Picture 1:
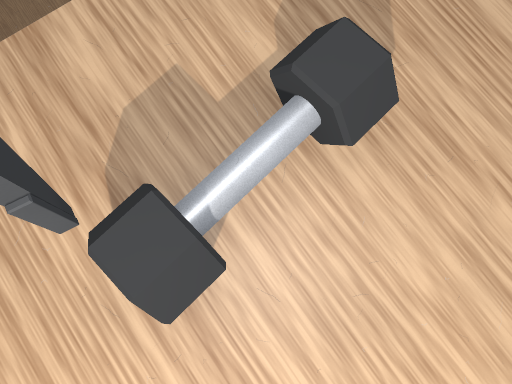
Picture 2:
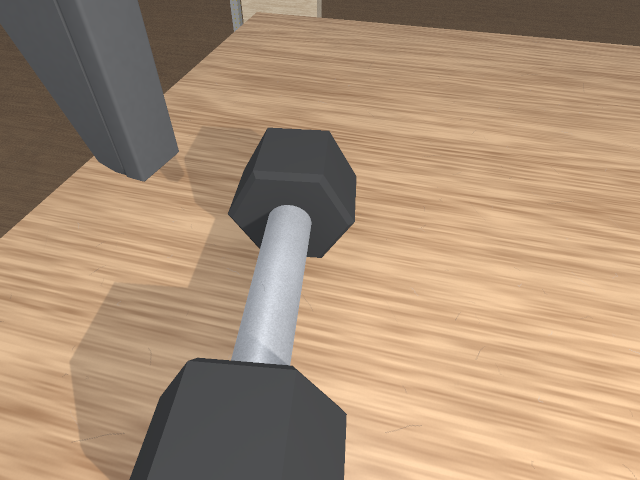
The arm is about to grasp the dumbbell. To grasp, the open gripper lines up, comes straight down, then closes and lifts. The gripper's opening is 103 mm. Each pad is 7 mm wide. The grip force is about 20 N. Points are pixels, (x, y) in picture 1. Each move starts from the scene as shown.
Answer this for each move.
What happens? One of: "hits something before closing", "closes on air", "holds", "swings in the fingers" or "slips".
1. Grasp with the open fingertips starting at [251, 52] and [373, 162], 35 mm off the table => slips
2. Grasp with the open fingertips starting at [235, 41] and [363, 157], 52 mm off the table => closes on air
